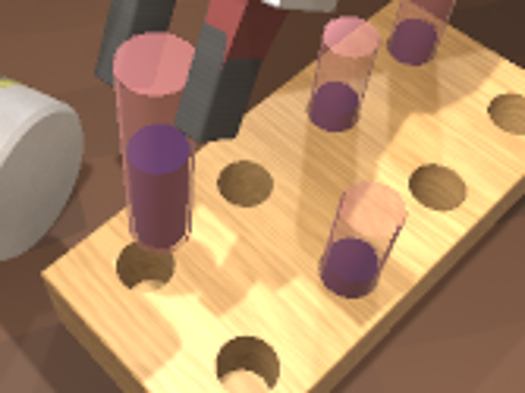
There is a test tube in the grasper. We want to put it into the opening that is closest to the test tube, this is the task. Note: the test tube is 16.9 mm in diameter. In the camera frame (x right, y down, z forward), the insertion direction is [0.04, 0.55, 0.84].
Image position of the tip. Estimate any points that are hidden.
[160, 228]
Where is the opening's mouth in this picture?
[145, 265]
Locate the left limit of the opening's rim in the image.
[116, 268]
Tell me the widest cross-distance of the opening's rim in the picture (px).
59
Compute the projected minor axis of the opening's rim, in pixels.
53
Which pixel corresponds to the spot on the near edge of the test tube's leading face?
[163, 253]
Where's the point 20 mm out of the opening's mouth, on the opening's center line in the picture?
[141, 232]
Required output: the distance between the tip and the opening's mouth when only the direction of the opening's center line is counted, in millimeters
25.9
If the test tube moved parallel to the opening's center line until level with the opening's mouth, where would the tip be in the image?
[164, 271]
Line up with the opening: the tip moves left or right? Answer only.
left
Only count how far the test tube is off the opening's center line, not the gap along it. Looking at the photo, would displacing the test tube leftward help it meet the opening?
Yes
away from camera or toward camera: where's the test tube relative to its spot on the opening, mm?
toward camera, 2.7 mm
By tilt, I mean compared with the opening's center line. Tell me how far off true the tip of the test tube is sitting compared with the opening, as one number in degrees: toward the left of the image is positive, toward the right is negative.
2°
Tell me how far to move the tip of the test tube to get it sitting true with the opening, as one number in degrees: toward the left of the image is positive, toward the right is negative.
-2°
